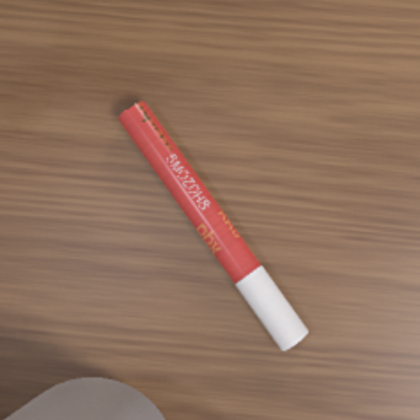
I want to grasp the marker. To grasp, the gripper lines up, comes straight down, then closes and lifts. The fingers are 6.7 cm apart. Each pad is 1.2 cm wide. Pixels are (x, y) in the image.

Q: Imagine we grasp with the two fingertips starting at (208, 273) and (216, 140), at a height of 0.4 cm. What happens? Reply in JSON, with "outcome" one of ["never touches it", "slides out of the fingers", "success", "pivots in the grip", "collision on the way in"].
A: {"outcome": "success"}
